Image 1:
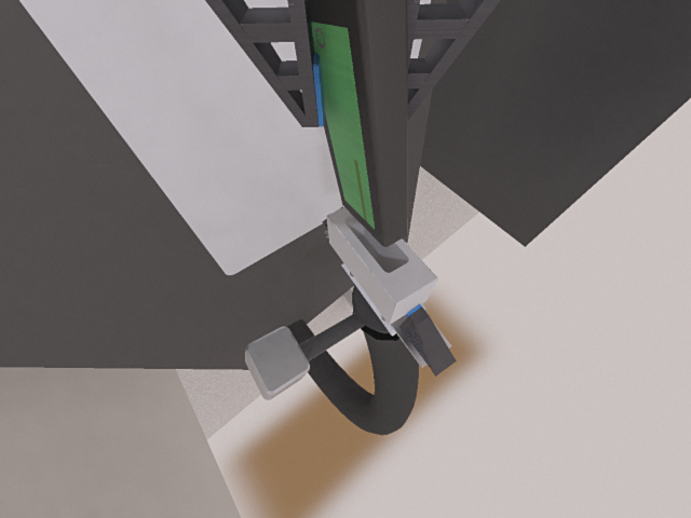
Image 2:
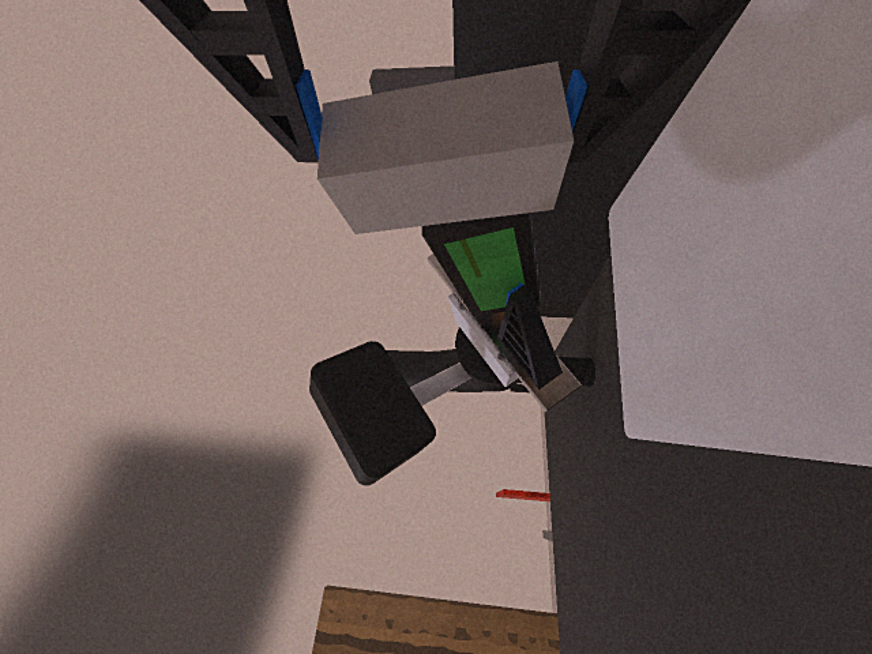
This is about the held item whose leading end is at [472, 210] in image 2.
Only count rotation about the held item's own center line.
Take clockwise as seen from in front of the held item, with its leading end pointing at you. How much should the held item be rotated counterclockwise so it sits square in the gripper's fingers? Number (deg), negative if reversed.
30
